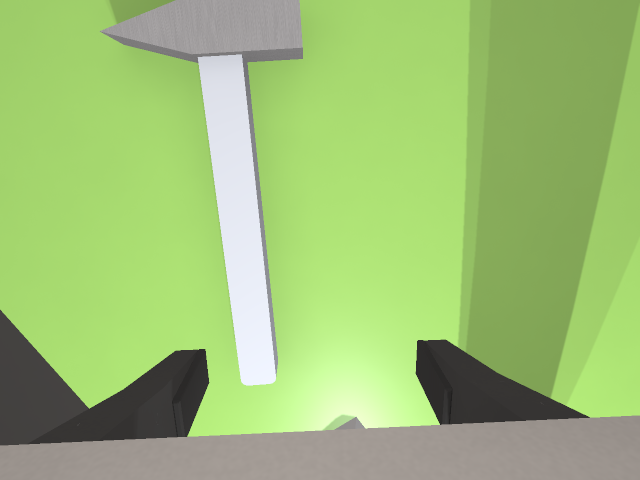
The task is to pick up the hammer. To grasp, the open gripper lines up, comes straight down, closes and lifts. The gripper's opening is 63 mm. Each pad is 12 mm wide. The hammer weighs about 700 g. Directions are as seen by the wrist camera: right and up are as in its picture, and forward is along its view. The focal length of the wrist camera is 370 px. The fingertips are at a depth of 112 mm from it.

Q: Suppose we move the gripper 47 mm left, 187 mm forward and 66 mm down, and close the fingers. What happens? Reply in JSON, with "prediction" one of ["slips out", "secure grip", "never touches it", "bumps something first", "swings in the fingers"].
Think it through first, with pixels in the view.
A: Open fingertips: (220, 369) and (298, 365)
Their height above the table: 3 mm
Way in: clear.
The fingers overlap it by 19 mm from their tips.
Width at the pads: 25 mm
Once gripped, the pads press on it head-on.
Weight: about 700 g
Center of mass: (228, 58), 226 mm horizontally from the middle of where it's gripped
That's more twist than the pads can resist.
Answer: {"prediction": "swings in the fingers"}

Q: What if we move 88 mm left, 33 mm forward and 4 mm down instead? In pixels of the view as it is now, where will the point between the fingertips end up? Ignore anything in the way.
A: (90, 343)

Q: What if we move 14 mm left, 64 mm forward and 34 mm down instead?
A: (286, 389)

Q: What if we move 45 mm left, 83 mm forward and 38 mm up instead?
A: (231, 237)

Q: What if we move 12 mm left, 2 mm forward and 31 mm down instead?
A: (273, 460)

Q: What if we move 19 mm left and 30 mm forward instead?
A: (263, 335)
